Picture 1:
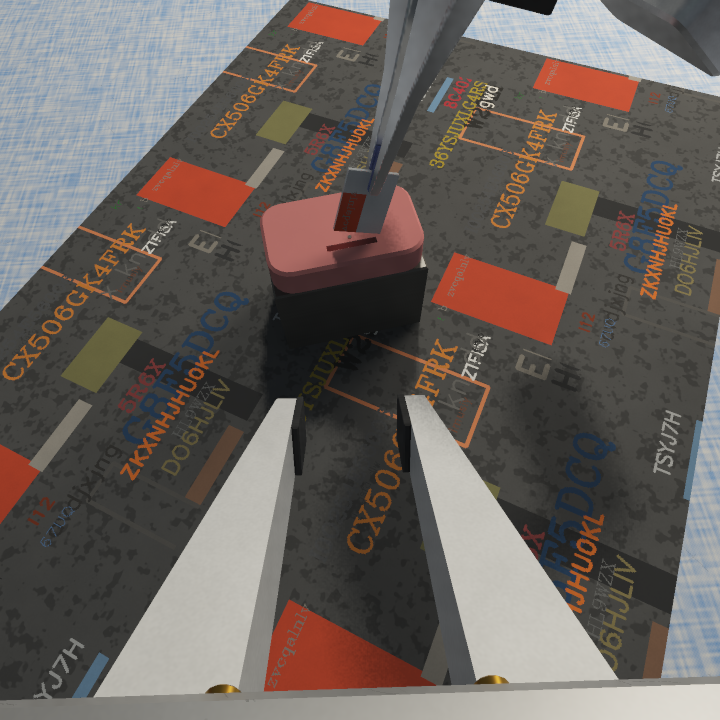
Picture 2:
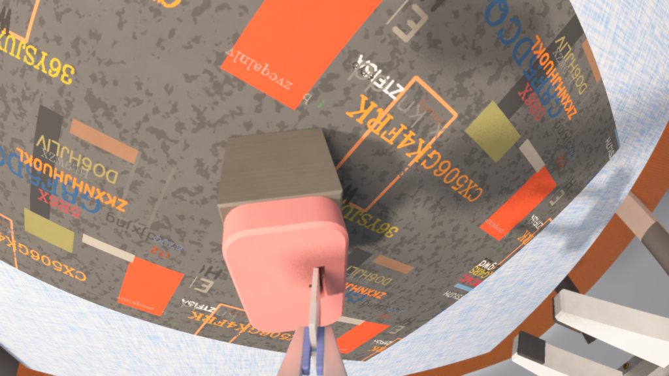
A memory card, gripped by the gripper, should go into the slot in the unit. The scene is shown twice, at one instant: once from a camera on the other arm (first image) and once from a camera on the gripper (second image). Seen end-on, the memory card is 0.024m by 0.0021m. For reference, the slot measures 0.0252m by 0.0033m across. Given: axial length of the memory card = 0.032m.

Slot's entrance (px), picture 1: (351, 244)
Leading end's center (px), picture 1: (356, 231)
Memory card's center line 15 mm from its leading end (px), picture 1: (364, 204)
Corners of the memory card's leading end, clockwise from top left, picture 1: (332, 228), (378, 231), (380, 234), (333, 231)
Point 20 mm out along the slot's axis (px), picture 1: (350, 215)
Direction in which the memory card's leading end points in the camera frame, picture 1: [-0.24, 0.65, 0.72]
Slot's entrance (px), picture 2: (321, 284)
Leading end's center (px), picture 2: (317, 291)
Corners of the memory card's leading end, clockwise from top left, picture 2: (313, 267), (318, 267), (321, 312), (316, 312)
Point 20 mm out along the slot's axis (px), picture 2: (330, 323)
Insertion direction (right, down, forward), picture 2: [-0.19, -0.61, 0.77]
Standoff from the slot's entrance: 5.5 mm
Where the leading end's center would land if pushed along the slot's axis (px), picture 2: (315, 280)
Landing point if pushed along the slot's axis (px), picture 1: (357, 239)

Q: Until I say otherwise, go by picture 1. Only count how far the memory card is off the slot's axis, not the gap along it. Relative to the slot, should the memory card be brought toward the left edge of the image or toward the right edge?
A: It should be brought toward the left edge.

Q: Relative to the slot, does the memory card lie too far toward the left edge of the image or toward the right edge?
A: It lies too far toward the right edge.

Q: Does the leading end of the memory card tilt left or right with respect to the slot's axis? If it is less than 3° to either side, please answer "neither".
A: Left

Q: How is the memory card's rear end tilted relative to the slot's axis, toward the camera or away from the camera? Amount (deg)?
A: 14.0° away

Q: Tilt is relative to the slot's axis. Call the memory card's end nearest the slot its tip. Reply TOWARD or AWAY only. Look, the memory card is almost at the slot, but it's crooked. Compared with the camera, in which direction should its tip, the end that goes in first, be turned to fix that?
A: AWAY

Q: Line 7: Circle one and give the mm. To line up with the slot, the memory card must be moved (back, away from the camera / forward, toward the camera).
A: Forward, toward the camera, 3.2 mm

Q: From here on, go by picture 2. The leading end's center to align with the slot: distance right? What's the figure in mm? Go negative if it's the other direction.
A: +2.3

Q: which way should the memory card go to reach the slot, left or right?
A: right
